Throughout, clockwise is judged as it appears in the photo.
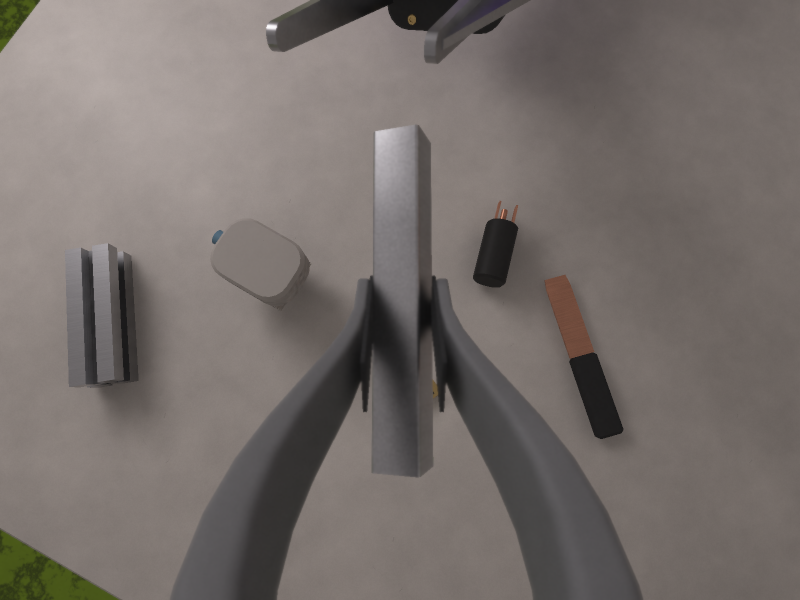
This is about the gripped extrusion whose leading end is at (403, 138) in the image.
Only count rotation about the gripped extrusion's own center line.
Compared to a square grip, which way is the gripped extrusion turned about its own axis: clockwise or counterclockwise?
counterclockwise
